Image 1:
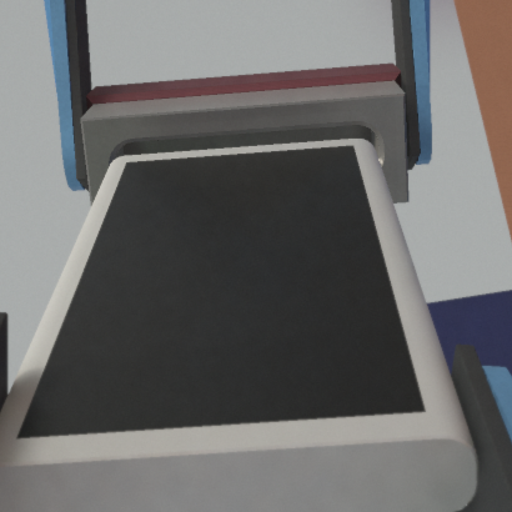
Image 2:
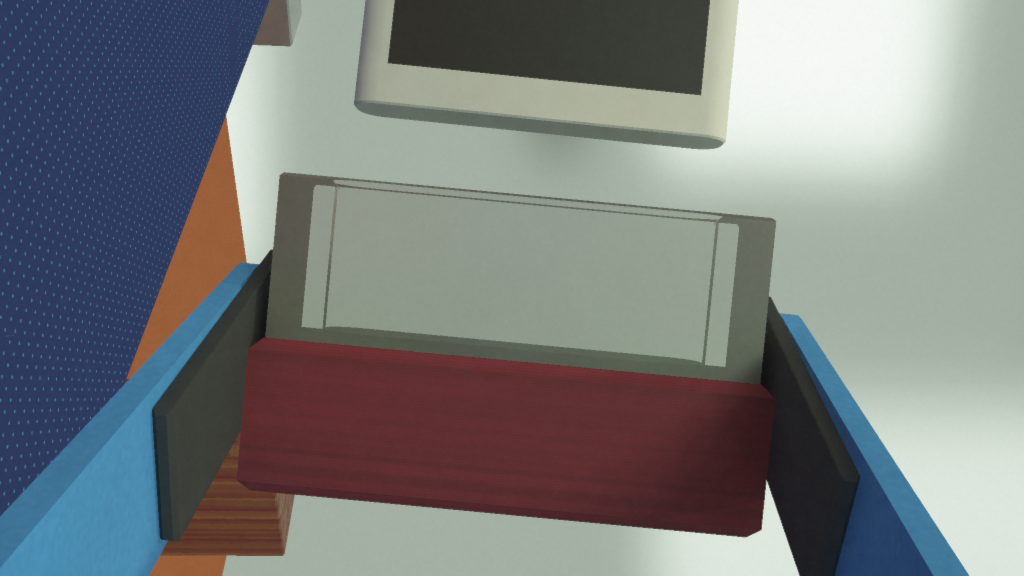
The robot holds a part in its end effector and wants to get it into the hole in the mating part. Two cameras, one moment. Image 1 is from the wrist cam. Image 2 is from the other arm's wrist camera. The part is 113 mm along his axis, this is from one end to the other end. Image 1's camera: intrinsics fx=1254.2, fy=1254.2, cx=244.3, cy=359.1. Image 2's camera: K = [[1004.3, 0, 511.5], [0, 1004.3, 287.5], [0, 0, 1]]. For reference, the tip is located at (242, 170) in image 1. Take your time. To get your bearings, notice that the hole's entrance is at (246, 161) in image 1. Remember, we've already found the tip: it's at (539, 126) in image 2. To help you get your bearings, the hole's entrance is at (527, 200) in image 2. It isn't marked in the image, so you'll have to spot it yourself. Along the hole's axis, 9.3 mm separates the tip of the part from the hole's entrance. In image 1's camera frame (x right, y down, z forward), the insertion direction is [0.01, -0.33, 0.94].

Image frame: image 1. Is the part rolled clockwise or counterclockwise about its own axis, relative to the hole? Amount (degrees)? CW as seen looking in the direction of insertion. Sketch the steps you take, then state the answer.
Across its tip, its midline runs from (109, 179) to (376, 160)
Matched to the hole, that would run from (109, 179) to (376, 160)
So it's rolled about 0°
Answer: 0 deg
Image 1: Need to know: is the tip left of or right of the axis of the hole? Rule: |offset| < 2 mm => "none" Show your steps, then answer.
Tip at (242, 170), hole at (246, 161)
Gap along the axis ≈ 9.3 mm
Pushed straight in, it lands at (242, 160)
Its miss has a component of 3.5 px left
Scale that way ≈ 5.53 px/mm
Offset = 3.5 / 5.53 = 0.6 mm
Answer: none
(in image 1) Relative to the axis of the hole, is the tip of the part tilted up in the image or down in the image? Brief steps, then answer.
Tip at (242, 170)
50 mm back along its center line: (236, 264)
If it were straight, that would be at (237, 238)
The difference has a component of 26.4 px down in the image
At about 7.12 px/mm, that's 26.4 / 7.12 = 3.7 mm
Its back end leans asin(3.7 / 50) = 4° that way, so its tip points up in the image
Answer: Up
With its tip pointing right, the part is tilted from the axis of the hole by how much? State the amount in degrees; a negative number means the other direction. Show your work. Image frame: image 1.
Tip at (242, 170)
50 mm back along its center line: (236, 264)
If it were straight, that would be at (237, 238)
The difference has a component of 1.2 px left
At about 7.32 px/mm, that's 1.2 / 7.32 = 0.2 mm
Its back end leans asin(0.2 / 50) = 0° that way
Answer: 0
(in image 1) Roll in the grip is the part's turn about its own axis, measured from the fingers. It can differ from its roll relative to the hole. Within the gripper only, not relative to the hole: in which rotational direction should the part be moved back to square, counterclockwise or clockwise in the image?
Clockwise
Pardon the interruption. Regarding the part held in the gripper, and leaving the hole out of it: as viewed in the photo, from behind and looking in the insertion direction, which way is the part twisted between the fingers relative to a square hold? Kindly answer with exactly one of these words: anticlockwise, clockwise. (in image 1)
anticlockwise
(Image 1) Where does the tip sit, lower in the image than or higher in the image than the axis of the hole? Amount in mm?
Higher, 0.2 mm
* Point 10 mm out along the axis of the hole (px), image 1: (245, 171)
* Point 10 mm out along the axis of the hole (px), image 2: (534, 121)
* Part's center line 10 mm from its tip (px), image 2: (547, 48)
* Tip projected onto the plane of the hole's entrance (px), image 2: (532, 200)
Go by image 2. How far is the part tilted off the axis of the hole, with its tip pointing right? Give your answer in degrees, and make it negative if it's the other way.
0
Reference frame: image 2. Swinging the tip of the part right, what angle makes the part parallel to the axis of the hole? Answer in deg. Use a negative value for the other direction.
0
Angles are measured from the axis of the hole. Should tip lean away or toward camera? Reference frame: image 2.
away
